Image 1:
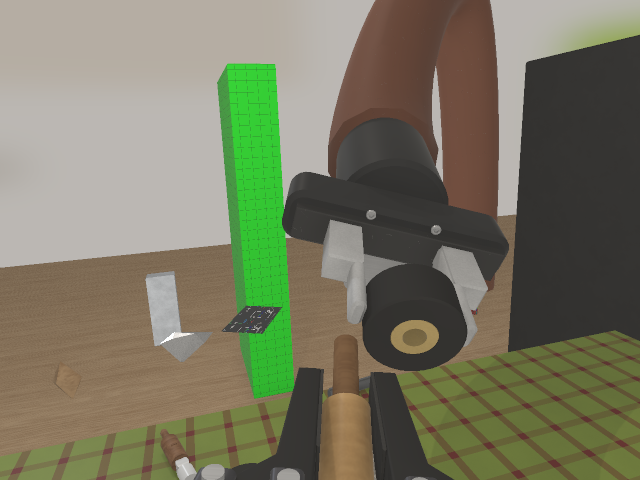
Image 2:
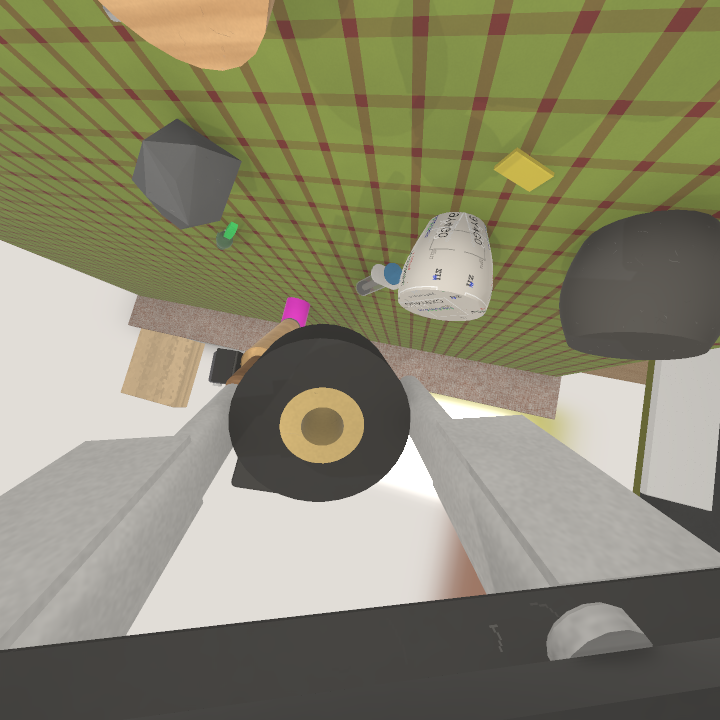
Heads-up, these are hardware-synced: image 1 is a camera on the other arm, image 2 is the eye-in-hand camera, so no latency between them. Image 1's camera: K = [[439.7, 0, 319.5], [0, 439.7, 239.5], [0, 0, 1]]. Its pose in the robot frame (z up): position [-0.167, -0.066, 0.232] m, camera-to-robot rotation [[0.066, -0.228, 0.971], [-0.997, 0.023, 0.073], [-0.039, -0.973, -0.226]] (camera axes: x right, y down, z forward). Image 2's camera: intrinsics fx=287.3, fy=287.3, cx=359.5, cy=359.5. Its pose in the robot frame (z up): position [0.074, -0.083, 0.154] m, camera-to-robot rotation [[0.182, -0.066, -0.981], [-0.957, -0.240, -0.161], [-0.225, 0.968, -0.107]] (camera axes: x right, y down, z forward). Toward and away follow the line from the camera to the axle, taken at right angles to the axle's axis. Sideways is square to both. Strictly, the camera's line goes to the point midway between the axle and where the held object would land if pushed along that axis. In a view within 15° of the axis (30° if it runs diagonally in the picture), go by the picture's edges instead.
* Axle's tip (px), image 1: (345, 340)
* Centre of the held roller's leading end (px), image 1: (414, 337)
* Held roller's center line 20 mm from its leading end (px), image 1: (408, 302)
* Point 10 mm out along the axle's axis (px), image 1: (345, 320)
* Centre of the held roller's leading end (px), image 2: (324, 391)
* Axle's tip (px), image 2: (237, 388)
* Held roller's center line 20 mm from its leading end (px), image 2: (322, 425)
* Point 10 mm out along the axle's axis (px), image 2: (226, 401)
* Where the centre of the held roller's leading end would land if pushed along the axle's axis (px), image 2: (325, 379)
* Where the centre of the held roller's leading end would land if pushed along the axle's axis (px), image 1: (418, 359)
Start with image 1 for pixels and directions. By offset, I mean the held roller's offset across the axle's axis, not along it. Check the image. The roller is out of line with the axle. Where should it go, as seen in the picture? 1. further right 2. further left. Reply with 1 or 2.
2
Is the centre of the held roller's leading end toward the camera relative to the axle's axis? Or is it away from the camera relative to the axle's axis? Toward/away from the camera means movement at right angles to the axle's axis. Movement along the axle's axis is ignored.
Away
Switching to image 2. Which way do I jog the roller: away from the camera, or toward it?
away
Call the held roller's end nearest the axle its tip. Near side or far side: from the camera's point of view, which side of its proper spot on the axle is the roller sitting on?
Near side
